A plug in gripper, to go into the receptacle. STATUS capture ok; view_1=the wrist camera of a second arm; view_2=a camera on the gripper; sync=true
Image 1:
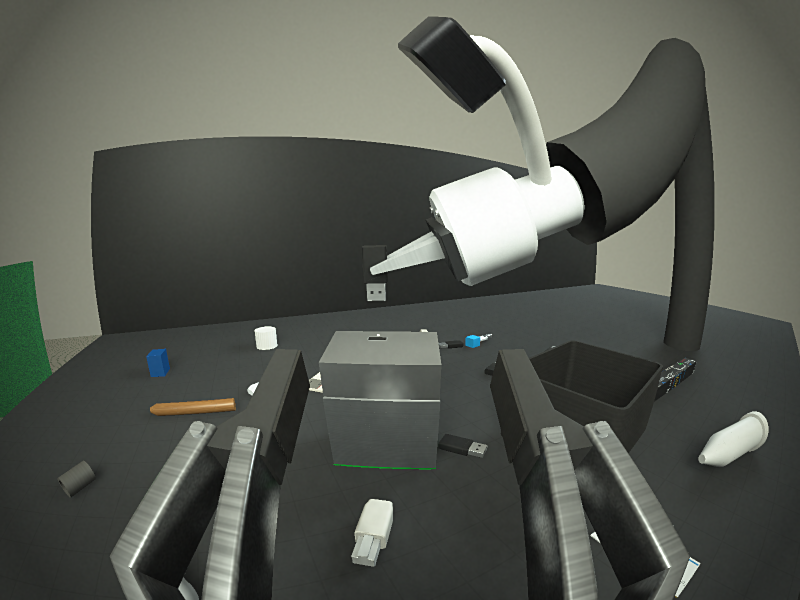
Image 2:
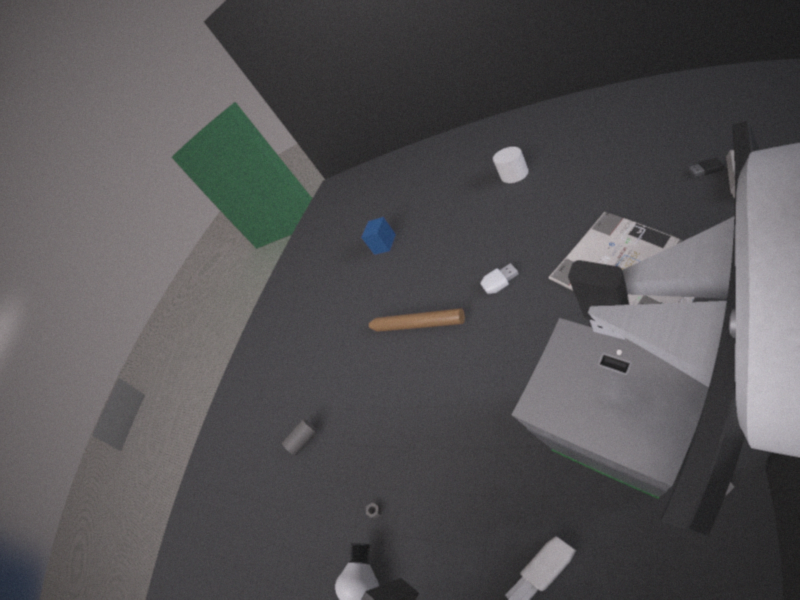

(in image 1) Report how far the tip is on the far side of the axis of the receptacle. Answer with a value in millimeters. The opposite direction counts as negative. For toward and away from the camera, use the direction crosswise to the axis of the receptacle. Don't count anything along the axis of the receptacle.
2
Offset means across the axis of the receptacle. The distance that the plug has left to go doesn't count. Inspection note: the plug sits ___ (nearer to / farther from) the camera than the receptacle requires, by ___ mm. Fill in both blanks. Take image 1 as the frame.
Farther from, 2 mm
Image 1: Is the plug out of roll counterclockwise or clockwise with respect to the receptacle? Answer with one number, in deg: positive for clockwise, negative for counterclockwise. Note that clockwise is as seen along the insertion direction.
-2
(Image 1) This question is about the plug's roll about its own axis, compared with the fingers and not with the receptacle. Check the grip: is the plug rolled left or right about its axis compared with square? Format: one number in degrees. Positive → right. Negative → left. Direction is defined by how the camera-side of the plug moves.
0
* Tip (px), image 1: (376, 299)
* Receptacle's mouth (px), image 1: (377, 338)
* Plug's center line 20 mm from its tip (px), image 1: (375, 270)
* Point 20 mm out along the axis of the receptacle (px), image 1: (376, 311)
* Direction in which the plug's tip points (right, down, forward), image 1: [0.03, 0.94, 0.33]
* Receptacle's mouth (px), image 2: (614, 363)
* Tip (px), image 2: (611, 330)
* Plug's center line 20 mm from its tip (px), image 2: (603, 301)
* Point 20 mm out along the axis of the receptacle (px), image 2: (610, 343)
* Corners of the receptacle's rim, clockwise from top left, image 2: (603, 354), (630, 363), (626, 373), (599, 364)
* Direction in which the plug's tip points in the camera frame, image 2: [0.57, 0.49, 0.66]
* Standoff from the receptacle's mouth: 27 mm
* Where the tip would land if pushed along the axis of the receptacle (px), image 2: (617, 359)
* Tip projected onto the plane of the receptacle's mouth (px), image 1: (378, 337)
